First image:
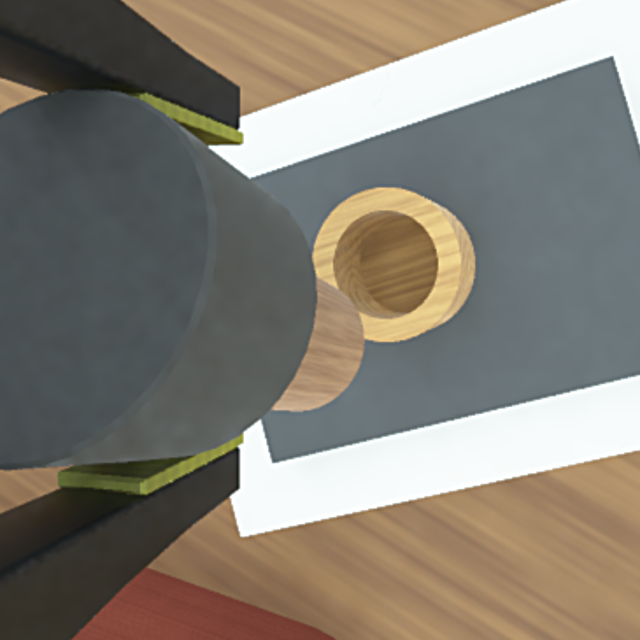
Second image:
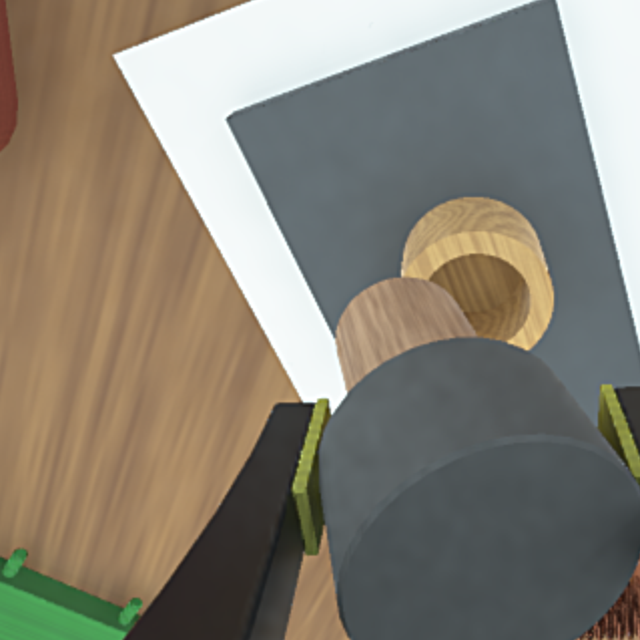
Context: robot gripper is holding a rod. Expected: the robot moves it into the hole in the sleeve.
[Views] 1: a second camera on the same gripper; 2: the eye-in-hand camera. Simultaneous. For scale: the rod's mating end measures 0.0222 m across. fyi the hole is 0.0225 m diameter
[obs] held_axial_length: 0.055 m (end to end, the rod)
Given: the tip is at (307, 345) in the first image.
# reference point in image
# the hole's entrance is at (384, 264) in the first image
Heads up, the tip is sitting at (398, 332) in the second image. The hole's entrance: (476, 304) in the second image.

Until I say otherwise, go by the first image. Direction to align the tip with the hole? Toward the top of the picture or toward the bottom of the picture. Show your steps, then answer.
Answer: Tip at (307, 345), hole at (384, 264)
Gap along the axis ≈ 22.3 mm
Pushed straight in, it lands at (351, 332)
Its miss has a component of 61.6 px toward the bottom of the picture
Scale that way ≈ 4.83 px/mm
Offset = 61.6 / 4.83 = 12.8 mm
=> up
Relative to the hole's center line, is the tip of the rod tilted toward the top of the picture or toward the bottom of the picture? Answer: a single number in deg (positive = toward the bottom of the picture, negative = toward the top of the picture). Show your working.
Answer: Tip at (307, 345)
50 mm back along its center line: (79, 277)
If it were straight, that would be at (78, 414)
The difference has a component of 135.1 px toward the top of the picture
At about 10.81 px/mm, that's 135.1 / 10.81 = 12.5 mm
Its back end leans asin(12.5 / 50) = 14° that way, so its tip points toward the bottom of the picture
=> 14
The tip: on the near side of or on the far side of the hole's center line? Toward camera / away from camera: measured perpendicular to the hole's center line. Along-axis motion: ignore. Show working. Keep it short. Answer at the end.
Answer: The first image: tip at (307, 345), hole at (384, 264)
The second image: tip at (398, 332), hole at (476, 304)
Let g be the gap along the axis, d the offset away from the first image's camera, and s the offset downward in the first image
s ≈ 12.8 mm
In the first image it looks 13.1 mm out along the axis: 0.29 g + 0.94 d - 0.17 s = 13.1
In the second image it looks 3.6 mm out along the axis: 0.47 g - 0.88 d + 0.1 s = 3.6
Solving: g = 22.4 mm, d = 9.3 mm
=> far side
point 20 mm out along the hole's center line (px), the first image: (351, 264)
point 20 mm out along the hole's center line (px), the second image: (480, 356)
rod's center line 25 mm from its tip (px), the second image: (433, 412)
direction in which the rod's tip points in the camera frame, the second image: [-0.26, -0.44, 0.86]
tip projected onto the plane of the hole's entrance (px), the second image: (404, 275)
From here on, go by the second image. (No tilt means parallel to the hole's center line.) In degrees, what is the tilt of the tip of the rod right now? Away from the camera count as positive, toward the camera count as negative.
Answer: +2°
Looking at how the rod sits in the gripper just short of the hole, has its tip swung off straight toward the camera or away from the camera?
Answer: Its tip has swung 2° away from the camera.
